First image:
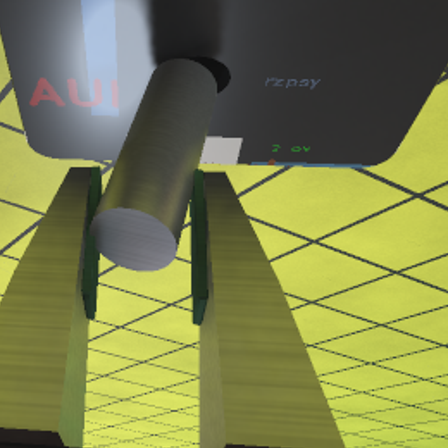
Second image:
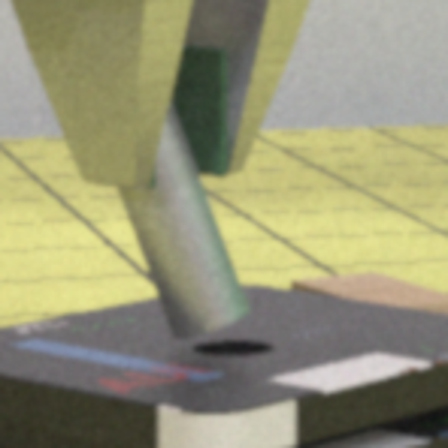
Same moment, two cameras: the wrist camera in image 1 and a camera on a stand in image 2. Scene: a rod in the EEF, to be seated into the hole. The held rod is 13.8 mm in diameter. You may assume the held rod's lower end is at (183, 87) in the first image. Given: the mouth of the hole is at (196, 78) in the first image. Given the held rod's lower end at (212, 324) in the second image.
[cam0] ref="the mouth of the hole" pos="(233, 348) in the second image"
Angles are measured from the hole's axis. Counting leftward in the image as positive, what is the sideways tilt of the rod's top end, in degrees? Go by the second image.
20°
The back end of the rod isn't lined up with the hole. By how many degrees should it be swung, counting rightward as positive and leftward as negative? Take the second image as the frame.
+20°
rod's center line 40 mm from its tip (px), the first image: (135, 231)
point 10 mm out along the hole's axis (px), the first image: (197, 117)
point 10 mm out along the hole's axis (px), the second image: (233, 290)
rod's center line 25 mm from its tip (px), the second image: (160, 188)
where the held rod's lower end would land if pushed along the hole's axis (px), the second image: (212, 349)
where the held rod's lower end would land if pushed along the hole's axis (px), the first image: (182, 71)
